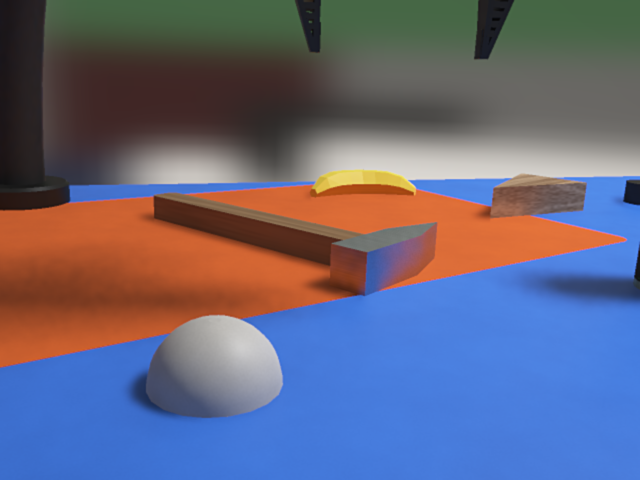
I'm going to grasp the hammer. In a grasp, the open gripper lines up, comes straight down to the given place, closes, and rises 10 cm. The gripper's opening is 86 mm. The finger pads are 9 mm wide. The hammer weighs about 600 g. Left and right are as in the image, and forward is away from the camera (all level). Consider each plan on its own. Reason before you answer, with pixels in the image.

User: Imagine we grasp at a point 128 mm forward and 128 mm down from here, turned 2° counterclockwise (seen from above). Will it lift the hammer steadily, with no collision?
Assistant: Open fingertips: [313, 230] and [421, 231]
Their height above the table: 14 mm
Way in: a finger hits the hammer at [312, 222].
Answer: No.

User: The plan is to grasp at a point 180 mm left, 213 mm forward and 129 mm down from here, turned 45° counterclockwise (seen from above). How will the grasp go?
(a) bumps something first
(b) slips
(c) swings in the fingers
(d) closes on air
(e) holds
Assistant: Open fingertips: [123, 210] and [201, 198]
Their height above the table: 12 mm
Way in: clear.
The fingers overlap it by 9 mm from their tips.
Width at the pads: 24 mm
Once gripped, the pads press on it head-on.
Weight: about 600 g
Center of mass: [367, 252], 229 mm horizontally from the middle of where it's gripped
That's more twist than the pads can resist.
Answer: c
